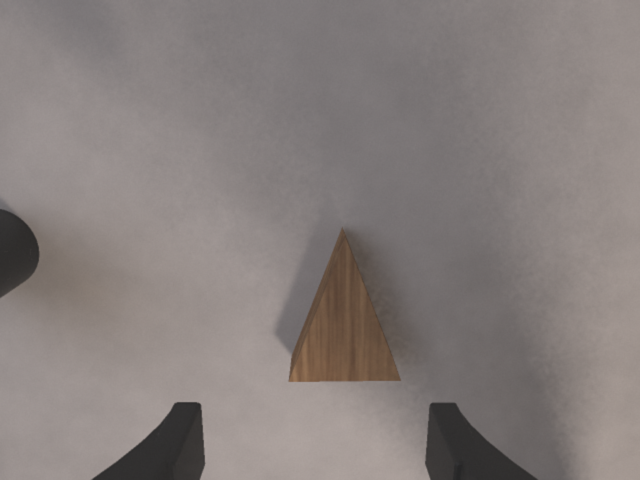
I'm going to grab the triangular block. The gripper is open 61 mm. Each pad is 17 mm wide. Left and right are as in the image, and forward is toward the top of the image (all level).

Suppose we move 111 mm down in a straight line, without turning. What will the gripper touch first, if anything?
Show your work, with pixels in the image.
Path of the gripper's tip: [315, 434] to [316, 291]
Height above the table: 148 mm to 37 mm
Nothing is in the way.
Answer: Nothing
